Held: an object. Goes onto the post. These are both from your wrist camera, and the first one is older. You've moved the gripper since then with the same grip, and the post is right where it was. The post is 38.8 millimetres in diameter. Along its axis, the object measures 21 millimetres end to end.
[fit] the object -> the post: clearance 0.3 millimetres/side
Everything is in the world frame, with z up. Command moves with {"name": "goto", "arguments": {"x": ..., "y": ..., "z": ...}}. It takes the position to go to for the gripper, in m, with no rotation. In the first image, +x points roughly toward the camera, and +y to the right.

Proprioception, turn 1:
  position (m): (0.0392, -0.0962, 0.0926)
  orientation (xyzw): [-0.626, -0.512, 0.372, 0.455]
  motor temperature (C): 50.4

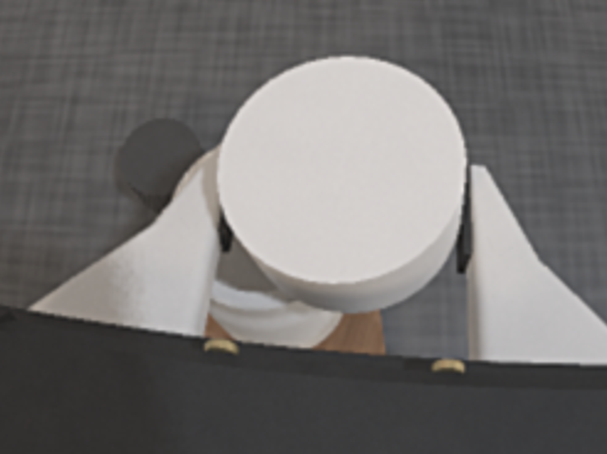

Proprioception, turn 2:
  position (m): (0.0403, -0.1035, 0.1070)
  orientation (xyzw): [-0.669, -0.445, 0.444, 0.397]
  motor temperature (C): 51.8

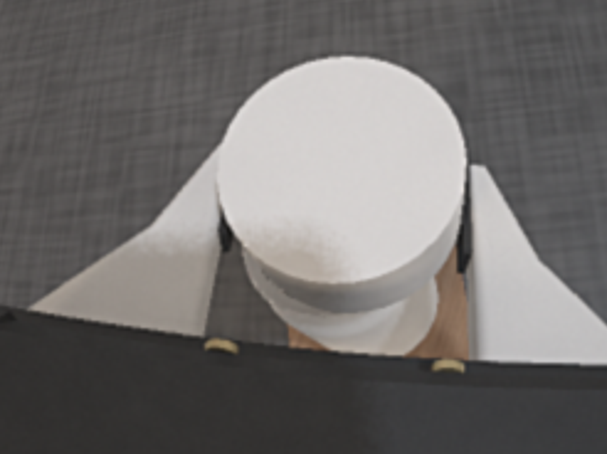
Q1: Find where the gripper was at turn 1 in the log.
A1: (0.0392, -0.0962, 0.0926)

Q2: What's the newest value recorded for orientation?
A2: [-0.669, -0.445, 0.444, 0.397]
